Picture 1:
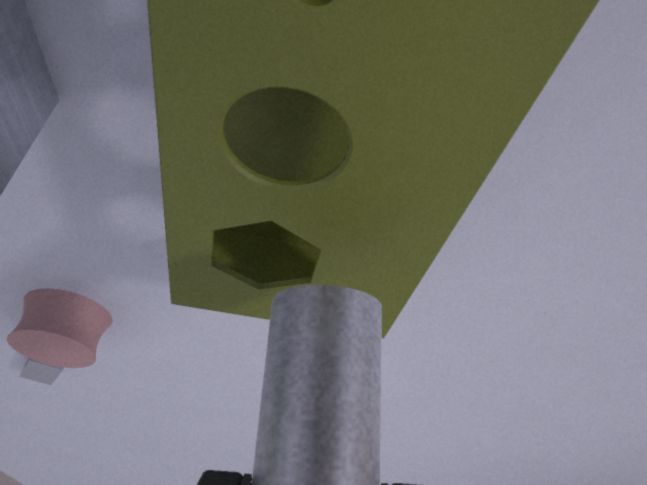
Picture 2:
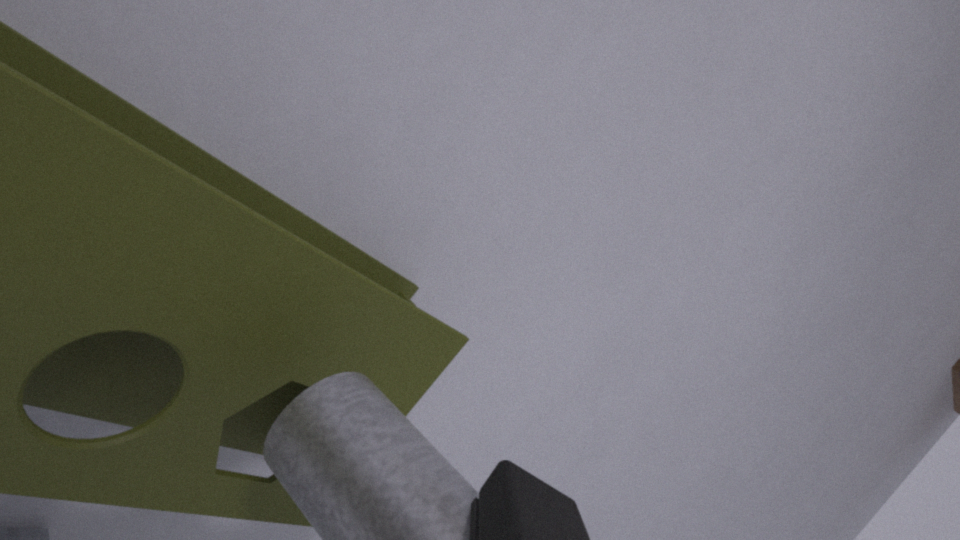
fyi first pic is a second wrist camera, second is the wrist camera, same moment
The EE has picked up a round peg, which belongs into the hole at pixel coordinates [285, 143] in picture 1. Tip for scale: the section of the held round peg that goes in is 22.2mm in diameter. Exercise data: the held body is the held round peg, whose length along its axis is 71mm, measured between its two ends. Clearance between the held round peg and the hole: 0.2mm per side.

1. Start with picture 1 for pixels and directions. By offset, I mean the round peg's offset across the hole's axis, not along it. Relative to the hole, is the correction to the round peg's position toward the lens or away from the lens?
Toward the lens

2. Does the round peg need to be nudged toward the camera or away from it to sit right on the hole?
Toward it

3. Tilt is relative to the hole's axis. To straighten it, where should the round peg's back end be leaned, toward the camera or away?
It should be leaned toward the camera.

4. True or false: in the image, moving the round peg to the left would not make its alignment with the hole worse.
True

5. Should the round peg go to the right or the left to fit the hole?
It should go to the left.

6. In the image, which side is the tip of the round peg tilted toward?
Left

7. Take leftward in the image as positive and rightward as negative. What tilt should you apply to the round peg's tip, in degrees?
-2°

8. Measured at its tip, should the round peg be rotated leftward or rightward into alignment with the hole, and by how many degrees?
Rightward, 2°
